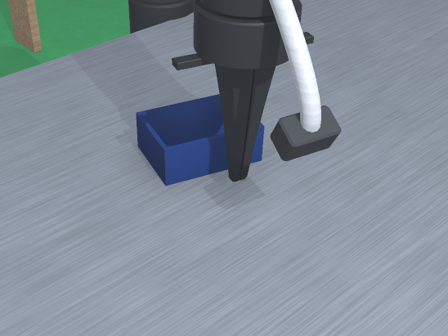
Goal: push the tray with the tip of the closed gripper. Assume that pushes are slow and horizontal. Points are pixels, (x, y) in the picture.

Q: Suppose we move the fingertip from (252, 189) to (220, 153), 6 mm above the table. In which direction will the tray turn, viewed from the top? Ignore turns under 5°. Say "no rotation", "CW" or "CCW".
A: CCW
